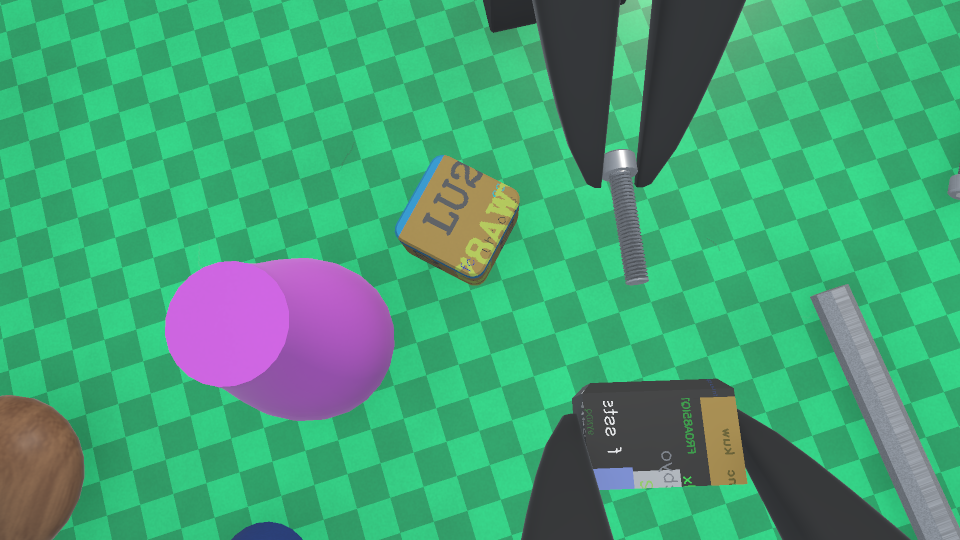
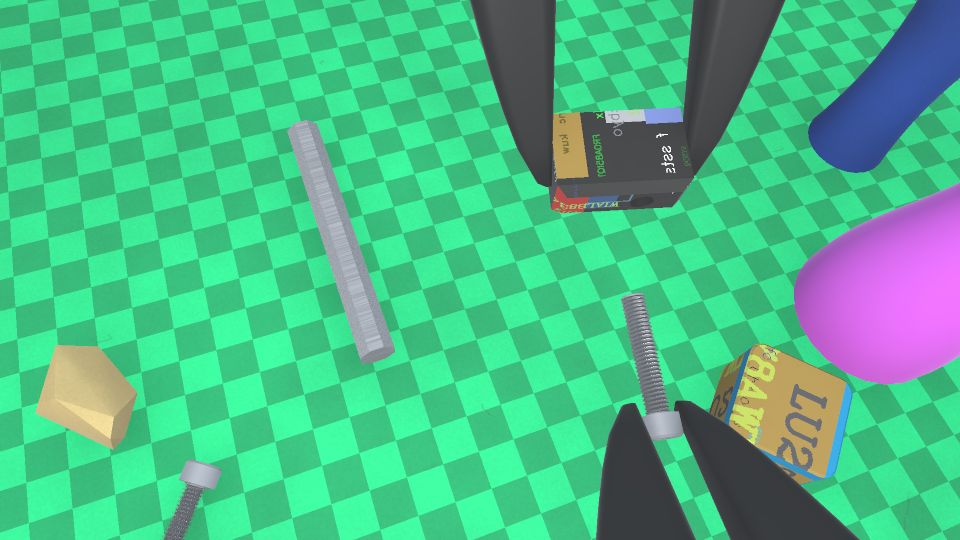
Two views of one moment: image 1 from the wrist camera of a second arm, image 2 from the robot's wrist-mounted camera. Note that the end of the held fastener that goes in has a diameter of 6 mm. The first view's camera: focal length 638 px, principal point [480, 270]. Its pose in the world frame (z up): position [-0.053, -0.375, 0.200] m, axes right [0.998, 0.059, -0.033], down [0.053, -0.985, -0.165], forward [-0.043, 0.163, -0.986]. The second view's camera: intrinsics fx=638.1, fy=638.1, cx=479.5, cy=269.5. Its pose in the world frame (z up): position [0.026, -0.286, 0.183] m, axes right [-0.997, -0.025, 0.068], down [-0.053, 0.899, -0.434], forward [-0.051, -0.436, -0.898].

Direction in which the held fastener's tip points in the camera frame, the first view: [0.09, 0.96, -0.26]
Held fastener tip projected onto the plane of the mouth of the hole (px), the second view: [618, 205]
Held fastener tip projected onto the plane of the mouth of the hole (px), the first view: [648, 383]
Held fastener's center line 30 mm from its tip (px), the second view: [659, 419]
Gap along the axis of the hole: 25 mm
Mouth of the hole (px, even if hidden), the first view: [625, 383]
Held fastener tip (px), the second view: [632, 296]
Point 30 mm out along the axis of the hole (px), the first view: [613, 261]
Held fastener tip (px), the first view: [637, 282]
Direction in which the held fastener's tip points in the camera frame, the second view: [-0.13, -0.93, 0.34]
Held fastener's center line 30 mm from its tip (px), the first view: [619, 171]
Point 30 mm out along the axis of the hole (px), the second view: [660, 313]

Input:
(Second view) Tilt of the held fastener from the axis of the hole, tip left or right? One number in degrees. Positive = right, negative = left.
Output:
-3

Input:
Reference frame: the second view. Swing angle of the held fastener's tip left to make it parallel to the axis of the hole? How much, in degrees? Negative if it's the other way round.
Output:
-3
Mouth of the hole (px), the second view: [641, 201]

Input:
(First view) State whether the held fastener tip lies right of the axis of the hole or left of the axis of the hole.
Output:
Right

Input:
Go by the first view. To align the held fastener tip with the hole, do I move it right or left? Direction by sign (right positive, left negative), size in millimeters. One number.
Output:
-5
